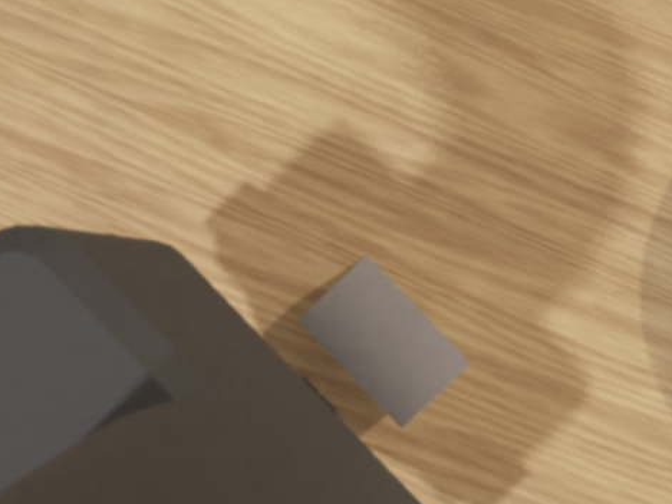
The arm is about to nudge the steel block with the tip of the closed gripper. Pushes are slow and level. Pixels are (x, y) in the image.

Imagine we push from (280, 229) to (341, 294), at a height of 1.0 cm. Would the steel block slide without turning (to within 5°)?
Yes.
